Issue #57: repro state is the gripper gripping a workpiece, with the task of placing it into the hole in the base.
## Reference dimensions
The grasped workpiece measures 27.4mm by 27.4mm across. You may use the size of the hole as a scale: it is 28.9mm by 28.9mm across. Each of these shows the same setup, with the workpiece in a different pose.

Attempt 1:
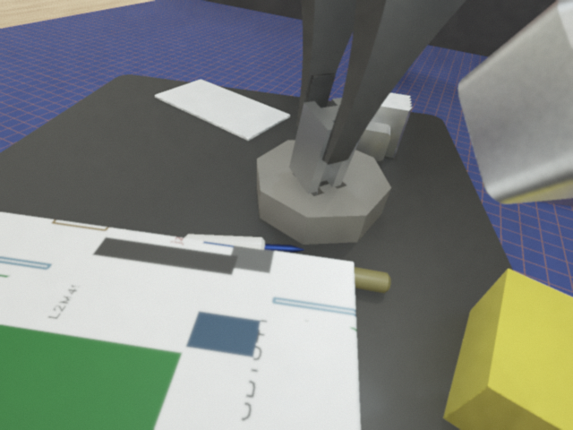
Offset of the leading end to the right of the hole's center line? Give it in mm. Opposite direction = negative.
-3.8
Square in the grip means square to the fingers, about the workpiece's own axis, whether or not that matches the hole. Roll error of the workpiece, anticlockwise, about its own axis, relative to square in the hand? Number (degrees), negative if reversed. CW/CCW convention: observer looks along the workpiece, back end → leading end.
0
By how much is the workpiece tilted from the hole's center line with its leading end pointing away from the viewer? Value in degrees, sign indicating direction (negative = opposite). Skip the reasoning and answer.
6
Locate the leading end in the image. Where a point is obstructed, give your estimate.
[314, 176]
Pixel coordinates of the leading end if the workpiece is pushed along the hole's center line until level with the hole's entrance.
[313, 182]

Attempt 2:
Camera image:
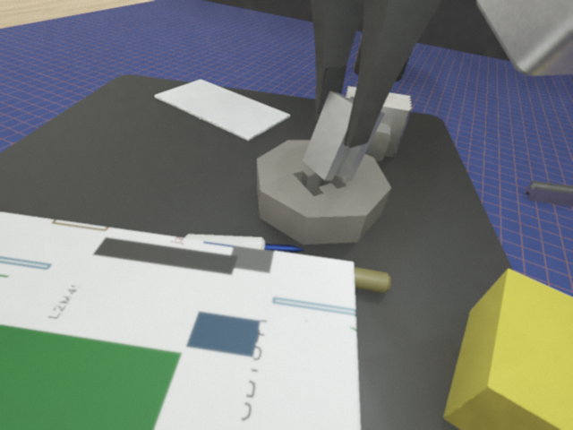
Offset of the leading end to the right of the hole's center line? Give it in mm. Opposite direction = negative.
4.2
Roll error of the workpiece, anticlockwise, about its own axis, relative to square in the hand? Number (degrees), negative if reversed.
0
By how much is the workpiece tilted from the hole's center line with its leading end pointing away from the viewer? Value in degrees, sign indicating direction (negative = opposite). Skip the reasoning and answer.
-14
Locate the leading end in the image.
[327, 170]
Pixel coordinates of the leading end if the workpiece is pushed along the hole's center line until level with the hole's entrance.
[325, 176]

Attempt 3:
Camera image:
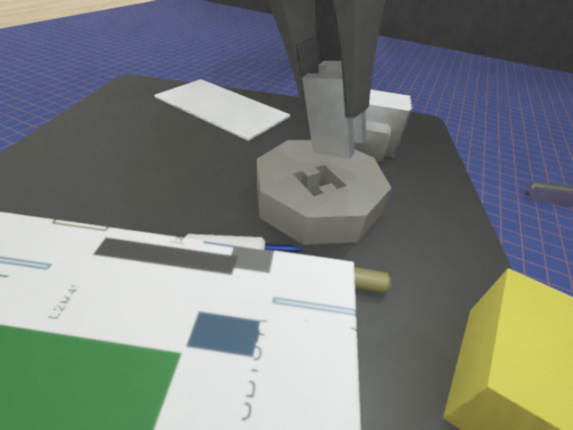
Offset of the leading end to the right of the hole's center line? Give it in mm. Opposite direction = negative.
9.5
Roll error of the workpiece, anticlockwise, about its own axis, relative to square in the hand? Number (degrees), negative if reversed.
15
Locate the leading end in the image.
[339, 145]
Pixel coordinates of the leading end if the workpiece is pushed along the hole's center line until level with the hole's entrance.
[333, 174]

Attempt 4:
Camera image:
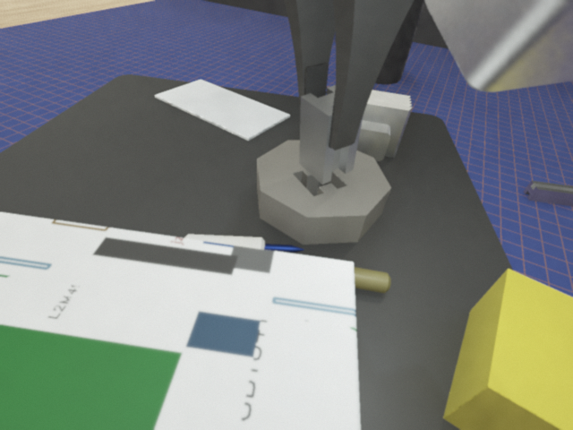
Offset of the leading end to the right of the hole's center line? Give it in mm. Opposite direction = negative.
2.8
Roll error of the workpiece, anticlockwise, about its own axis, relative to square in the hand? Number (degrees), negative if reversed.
4
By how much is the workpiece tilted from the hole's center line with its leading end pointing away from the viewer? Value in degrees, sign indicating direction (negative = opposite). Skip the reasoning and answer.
5
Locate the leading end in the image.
[325, 166]
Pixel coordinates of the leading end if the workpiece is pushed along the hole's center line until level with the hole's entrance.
[323, 177]

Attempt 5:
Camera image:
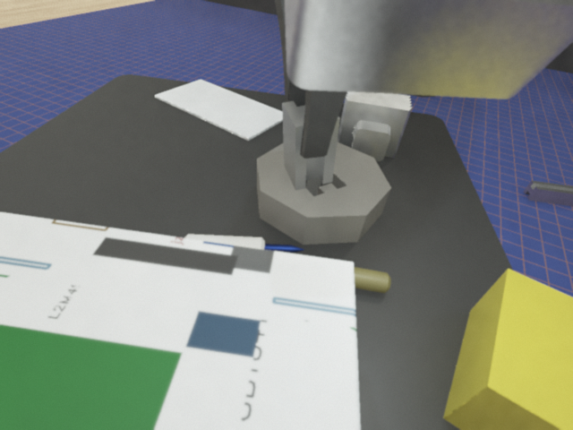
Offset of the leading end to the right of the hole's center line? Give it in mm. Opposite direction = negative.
-9.3
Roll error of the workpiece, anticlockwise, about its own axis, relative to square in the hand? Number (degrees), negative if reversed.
0
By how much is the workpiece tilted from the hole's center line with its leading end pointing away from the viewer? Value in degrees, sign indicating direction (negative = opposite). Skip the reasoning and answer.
7
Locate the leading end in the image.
[307, 173]
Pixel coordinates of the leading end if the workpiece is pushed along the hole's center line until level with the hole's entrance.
[307, 176]

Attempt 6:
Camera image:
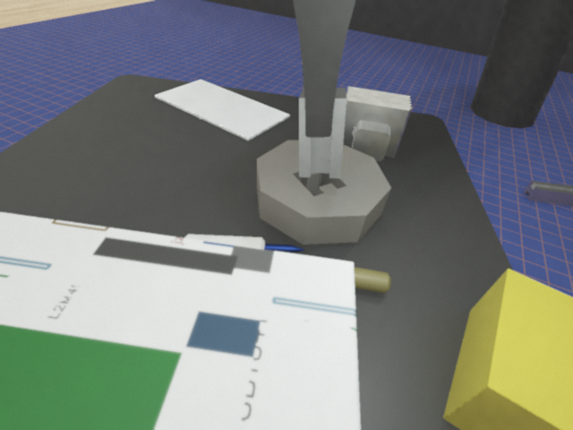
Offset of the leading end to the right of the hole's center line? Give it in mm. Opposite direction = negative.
-0.7
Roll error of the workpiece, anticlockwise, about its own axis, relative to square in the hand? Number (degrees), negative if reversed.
-6
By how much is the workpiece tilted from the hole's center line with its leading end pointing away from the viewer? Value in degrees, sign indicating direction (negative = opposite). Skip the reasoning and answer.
-9
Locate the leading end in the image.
[320, 168]
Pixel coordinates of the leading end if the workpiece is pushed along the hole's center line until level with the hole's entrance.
[318, 181]

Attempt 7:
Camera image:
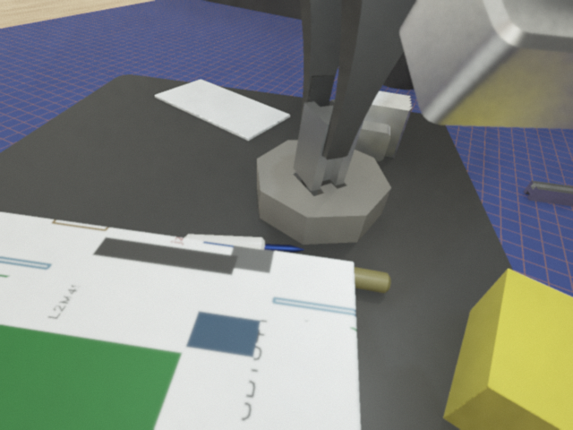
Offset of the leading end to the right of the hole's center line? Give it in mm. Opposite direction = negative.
-1.5
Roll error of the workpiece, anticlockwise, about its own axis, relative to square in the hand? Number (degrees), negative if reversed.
4
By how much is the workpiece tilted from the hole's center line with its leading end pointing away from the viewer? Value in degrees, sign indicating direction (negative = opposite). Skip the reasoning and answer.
1
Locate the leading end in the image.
[318, 175]
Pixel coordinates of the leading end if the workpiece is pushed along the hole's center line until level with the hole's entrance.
[317, 177]

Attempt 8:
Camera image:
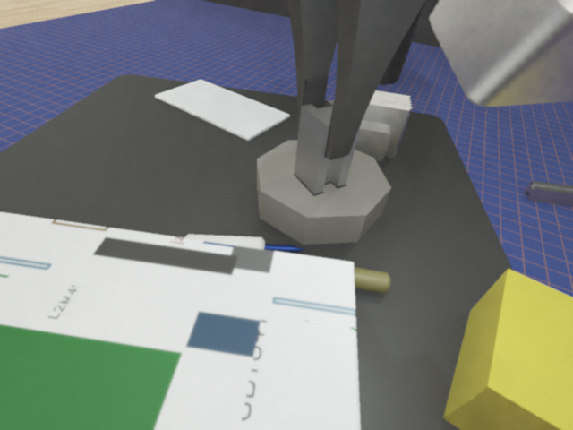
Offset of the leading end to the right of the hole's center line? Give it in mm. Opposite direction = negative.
0.0
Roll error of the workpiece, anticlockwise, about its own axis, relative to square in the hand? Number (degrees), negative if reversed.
0
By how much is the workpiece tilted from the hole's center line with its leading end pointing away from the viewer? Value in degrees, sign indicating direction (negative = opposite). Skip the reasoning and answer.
0
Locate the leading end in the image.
[319, 178]
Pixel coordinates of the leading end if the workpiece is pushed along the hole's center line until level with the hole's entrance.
[319, 179]
